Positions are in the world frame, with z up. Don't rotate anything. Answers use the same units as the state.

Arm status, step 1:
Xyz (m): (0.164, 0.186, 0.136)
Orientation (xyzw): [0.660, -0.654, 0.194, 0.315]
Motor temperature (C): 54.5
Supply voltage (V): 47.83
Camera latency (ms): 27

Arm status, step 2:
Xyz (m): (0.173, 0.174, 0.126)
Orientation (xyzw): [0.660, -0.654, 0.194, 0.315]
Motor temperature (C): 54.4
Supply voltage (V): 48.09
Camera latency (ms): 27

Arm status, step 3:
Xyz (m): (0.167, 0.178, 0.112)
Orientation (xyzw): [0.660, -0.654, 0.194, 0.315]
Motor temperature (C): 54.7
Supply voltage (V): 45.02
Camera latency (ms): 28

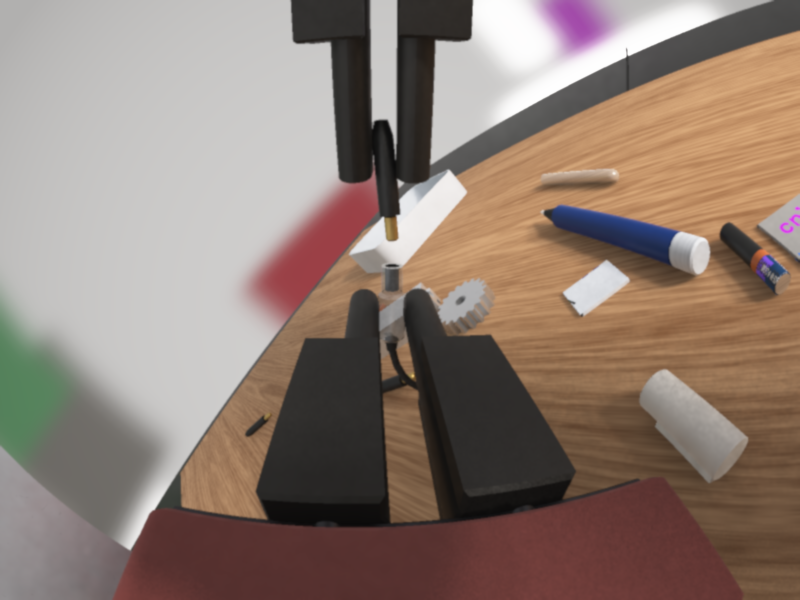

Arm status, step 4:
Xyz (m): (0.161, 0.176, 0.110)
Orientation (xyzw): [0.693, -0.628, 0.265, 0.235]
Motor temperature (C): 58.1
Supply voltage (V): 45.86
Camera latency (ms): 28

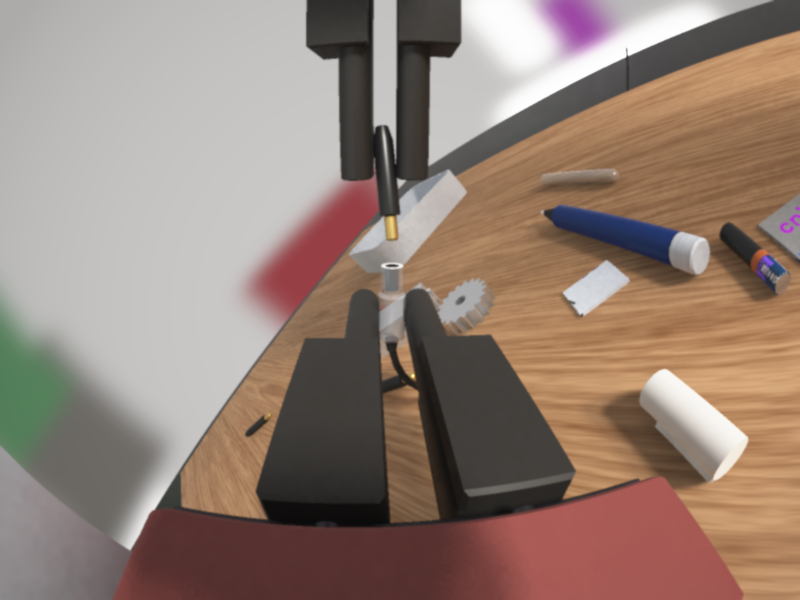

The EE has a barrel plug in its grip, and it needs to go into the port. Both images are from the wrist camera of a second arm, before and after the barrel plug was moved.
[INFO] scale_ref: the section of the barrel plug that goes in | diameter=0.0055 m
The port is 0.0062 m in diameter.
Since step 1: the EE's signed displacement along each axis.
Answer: (-0.003, -0.010, -0.026)
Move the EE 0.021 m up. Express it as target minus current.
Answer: (0.000, 0.000, 0.021)
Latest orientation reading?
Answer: [0.693, -0.628, 0.265, 0.235]
